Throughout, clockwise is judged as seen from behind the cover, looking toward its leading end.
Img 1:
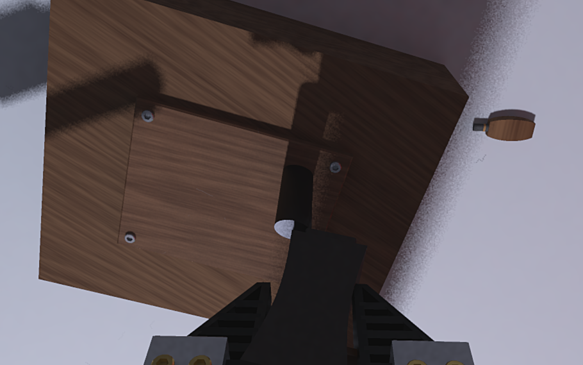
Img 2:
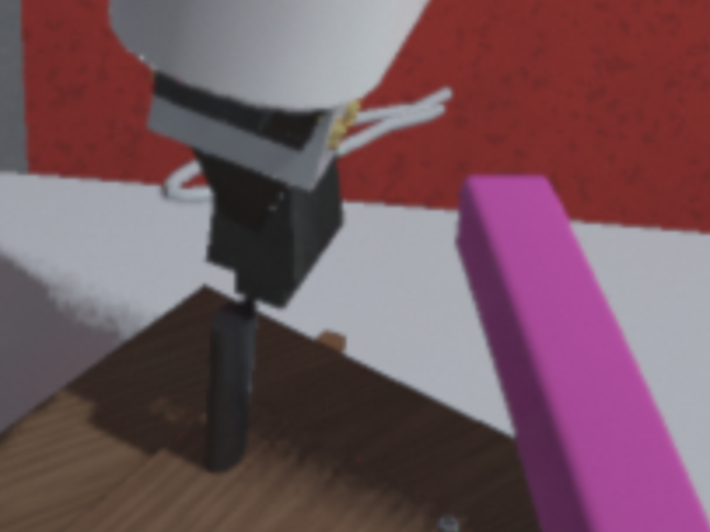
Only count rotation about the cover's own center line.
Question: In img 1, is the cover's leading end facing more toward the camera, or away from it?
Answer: away

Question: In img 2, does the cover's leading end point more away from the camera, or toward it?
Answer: away

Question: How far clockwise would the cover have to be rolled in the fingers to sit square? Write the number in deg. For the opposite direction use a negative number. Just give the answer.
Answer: -8

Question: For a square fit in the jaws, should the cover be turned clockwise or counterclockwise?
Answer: counterclockwise
